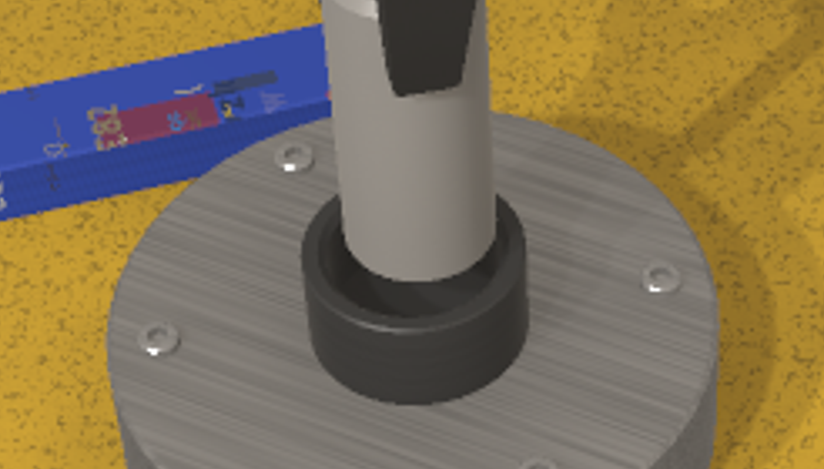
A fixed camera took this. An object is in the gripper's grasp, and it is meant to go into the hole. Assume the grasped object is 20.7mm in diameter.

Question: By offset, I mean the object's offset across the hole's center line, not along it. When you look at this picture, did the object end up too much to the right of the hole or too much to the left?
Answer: right
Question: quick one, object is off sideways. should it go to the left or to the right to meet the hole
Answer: to the left
